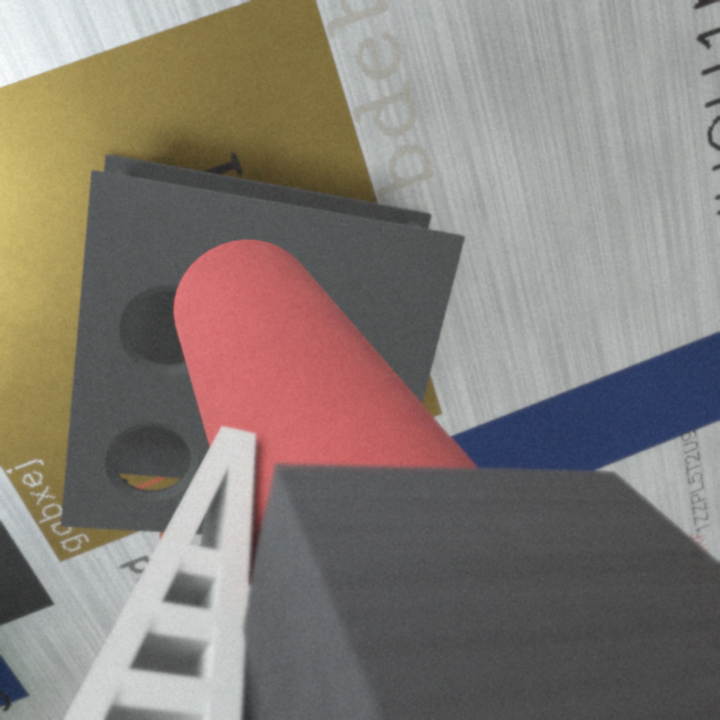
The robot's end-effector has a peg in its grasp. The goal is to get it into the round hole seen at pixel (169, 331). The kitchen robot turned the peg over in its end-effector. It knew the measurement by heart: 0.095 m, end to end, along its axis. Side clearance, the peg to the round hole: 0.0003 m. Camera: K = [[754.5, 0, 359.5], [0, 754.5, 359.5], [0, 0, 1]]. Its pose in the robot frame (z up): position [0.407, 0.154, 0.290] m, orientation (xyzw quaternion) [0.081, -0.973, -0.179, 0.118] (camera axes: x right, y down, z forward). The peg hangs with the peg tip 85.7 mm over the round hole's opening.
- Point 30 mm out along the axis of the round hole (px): (165, 374)
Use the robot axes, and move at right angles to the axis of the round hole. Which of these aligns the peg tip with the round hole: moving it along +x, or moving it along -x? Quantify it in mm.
9.3 mm +x
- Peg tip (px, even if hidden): (244, 304)
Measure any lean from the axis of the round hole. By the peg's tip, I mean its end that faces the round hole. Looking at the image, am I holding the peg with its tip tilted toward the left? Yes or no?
Yes
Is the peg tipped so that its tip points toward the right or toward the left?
Its tip points toward the left.
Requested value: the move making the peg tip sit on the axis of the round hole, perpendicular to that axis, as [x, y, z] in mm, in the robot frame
[9.3, 36.1, 0.0]
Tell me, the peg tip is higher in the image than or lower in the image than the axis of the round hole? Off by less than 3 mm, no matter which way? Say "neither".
Higher
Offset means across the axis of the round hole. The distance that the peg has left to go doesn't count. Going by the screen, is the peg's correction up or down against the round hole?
The correction is down on the screen.
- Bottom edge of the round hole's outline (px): (172, 368)
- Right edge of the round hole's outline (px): (210, 328)
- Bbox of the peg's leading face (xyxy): [186, 249, 298, 356]
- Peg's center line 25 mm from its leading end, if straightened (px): (256, 367)
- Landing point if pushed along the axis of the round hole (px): (223, 202)
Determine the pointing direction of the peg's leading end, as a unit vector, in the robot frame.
[0.12, -0.01, -0.99]
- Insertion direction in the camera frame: [-0.20, -0.37, 0.91]
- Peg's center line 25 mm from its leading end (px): (280, 372)
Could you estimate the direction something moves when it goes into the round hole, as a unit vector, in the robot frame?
[0.00, 0.00, -1.00]
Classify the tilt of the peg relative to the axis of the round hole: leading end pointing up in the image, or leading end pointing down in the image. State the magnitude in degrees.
2° up
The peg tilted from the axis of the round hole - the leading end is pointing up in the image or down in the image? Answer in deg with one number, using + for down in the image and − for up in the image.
-2
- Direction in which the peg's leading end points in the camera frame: [-0.31, -0.39, 0.87]
